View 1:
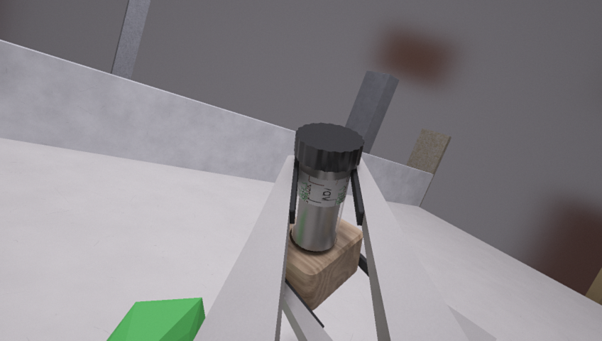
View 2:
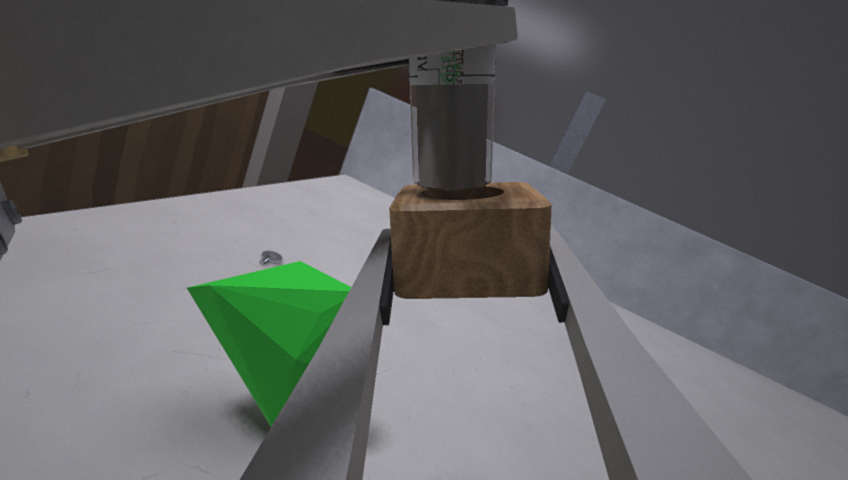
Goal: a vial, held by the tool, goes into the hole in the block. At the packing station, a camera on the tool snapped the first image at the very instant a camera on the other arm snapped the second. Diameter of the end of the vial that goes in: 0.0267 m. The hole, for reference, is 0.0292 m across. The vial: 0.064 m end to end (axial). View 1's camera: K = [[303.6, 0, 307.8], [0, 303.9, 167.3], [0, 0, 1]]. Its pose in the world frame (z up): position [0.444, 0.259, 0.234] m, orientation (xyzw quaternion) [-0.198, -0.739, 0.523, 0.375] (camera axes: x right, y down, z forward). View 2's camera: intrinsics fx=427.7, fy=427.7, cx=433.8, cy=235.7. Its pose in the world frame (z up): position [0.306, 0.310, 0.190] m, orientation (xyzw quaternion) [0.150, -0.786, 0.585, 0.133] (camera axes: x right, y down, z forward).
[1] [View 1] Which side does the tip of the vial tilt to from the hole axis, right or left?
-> left
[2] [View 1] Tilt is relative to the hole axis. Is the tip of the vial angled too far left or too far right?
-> Too far left
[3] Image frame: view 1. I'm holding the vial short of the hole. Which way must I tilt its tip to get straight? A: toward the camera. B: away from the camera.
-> A
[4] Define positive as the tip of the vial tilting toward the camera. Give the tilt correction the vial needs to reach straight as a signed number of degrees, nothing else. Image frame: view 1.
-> 2
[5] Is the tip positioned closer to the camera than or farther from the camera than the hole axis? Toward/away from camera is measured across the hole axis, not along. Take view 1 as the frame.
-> closer
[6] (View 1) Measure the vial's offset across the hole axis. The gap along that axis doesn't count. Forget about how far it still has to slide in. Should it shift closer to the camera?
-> No
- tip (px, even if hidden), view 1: [314, 235]
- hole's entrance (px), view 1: [313, 235]
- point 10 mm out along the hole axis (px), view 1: [314, 222]
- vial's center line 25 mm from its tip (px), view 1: [319, 201]
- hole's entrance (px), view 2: [462, 191]
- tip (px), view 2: [452, 182]
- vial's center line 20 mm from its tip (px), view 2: [452, 122]
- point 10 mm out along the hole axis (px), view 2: [461, 163]
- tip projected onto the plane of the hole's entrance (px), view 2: [452, 194]
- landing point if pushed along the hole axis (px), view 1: [313, 240]
